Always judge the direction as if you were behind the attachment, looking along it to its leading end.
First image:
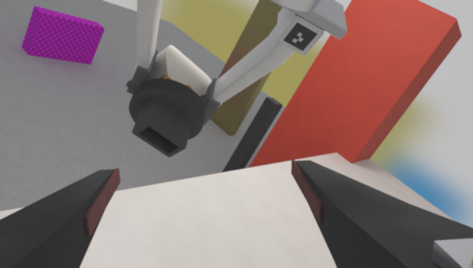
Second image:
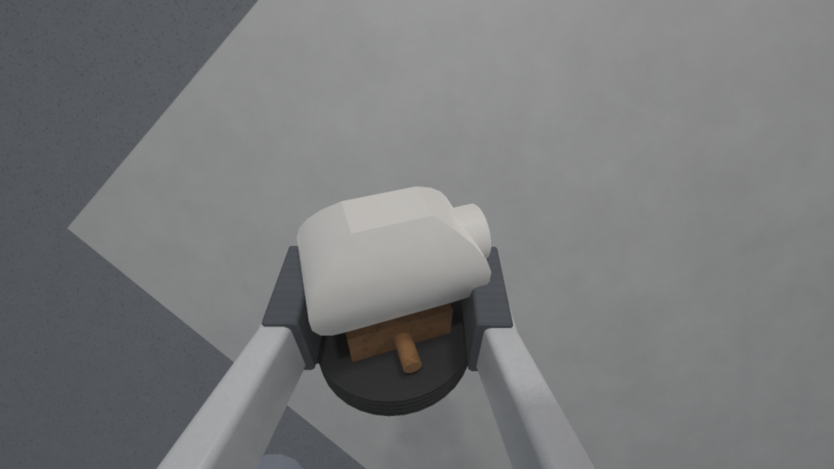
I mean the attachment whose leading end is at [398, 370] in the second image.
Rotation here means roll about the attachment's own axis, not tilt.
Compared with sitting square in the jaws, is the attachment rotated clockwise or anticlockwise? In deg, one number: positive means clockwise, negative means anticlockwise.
-19.0
